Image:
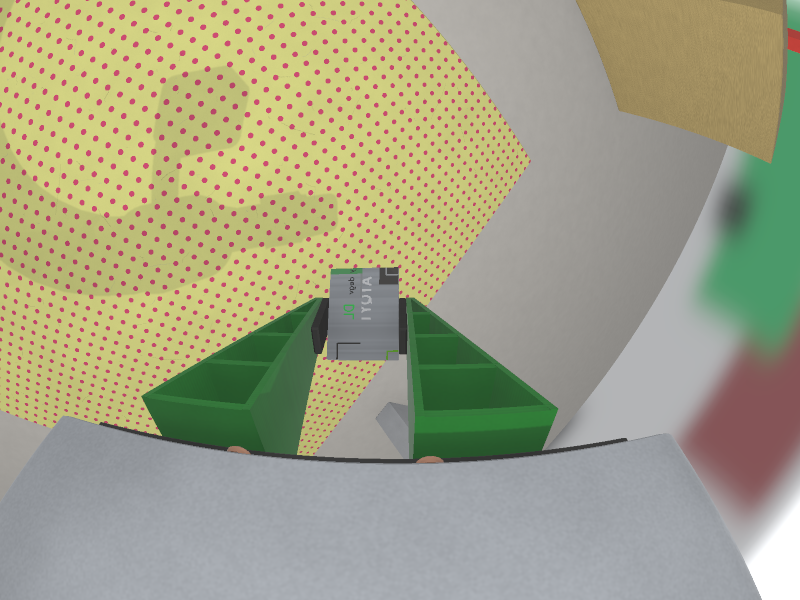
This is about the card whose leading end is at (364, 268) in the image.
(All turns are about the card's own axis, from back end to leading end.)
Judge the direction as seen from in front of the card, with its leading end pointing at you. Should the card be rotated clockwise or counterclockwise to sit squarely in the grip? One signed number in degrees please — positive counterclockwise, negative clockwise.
3

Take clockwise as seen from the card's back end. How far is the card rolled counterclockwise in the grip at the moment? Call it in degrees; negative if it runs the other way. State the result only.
3

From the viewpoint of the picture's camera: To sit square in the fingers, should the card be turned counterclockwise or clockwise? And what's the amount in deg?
clockwise, 3°

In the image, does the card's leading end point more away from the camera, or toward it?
away
